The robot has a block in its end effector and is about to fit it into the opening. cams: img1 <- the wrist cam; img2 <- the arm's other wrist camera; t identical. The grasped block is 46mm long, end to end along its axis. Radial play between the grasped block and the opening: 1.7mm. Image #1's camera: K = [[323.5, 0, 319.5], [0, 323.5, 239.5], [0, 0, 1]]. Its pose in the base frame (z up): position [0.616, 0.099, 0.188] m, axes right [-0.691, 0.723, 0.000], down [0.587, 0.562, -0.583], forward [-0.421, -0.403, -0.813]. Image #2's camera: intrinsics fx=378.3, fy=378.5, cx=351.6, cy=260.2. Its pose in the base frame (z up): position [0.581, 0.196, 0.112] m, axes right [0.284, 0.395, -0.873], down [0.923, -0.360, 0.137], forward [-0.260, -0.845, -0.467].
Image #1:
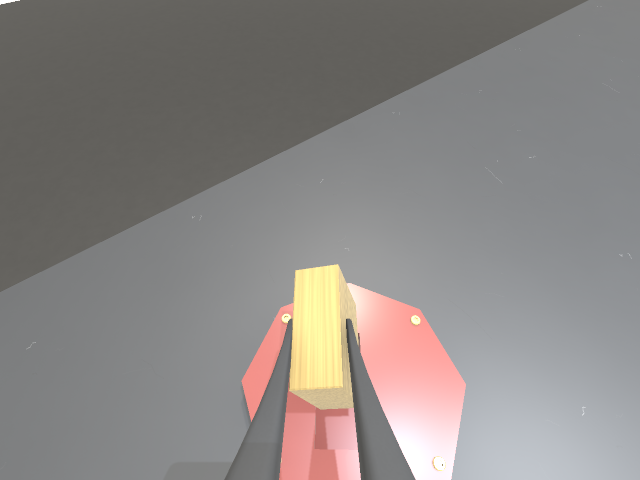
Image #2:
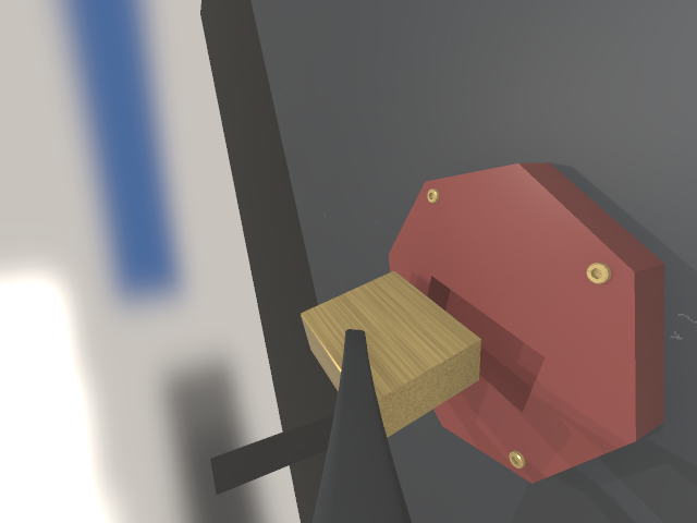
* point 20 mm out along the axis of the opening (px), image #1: (341, 376)
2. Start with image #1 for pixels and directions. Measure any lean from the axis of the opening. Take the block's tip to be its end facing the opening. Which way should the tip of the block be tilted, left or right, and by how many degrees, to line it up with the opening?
Left, 15 degrees
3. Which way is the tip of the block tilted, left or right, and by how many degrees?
Right, 15 degrees
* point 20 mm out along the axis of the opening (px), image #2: (431, 349)
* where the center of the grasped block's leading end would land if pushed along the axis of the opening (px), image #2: (447, 315)
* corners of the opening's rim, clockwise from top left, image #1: (316, 332), (359, 333), (366, 450), (314, 449)
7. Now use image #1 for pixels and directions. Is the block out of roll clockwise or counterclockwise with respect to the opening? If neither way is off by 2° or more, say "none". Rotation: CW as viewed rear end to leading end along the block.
none
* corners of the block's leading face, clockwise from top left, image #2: (395, 271), (481, 338), (479, 377), (399, 305)
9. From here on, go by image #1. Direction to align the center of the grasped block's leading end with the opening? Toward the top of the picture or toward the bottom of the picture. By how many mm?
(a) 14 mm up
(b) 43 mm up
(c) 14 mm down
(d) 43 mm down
c
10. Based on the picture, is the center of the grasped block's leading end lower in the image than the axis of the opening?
no
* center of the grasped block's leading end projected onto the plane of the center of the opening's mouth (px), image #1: (339, 357)
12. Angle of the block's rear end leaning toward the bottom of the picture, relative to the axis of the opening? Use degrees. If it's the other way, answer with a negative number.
0
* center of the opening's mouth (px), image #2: (471, 336)
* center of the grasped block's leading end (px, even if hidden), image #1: (339, 353)
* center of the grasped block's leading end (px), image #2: (433, 319)
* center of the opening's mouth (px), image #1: (339, 385)
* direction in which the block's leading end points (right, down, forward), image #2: [0.87, -0.37, 0.33]
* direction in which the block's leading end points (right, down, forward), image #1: [0.27, 0.57, 0.78]
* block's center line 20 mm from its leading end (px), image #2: (392, 341)
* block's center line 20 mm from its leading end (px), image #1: (330, 341)
